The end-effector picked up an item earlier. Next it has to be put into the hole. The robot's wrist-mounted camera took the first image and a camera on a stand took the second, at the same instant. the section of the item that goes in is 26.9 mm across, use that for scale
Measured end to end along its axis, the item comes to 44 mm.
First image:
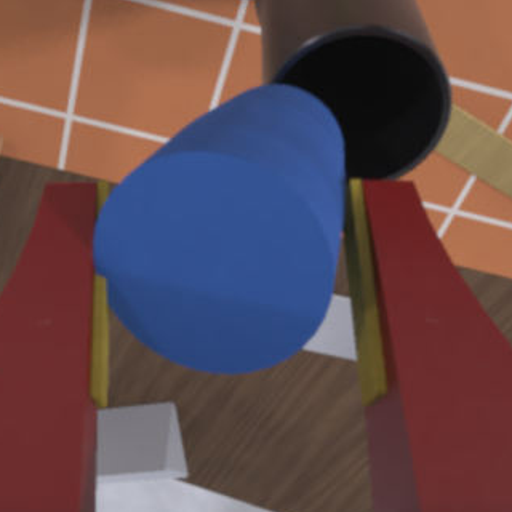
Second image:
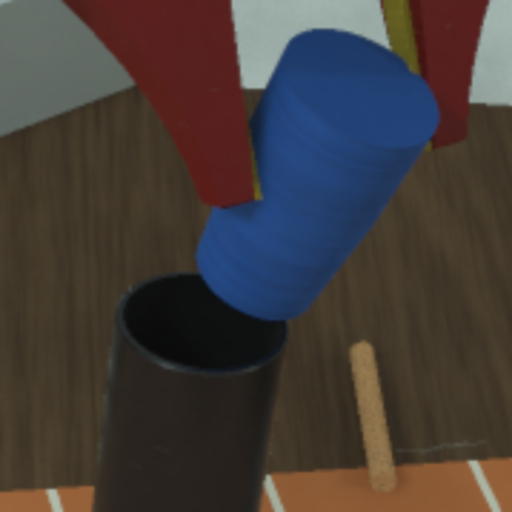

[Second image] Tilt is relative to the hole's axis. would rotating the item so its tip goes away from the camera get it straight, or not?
no
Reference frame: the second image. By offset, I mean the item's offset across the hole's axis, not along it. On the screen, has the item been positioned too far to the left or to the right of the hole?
It has been positioned too far to the right.
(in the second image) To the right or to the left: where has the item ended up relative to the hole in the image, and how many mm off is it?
To the right, 8 mm
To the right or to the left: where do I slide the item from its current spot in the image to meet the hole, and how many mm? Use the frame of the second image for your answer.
To the left, 8 mm
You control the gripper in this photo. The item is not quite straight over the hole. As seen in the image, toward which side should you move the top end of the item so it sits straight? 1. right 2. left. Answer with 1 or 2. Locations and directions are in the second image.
2
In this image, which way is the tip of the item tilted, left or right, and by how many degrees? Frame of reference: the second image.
Left, 17 degrees
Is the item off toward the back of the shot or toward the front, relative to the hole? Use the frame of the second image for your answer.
Toward the back
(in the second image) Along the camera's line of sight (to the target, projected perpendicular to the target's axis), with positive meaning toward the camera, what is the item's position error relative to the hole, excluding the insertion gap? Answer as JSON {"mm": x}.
{"mm": -11}
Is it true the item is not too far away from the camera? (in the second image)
No
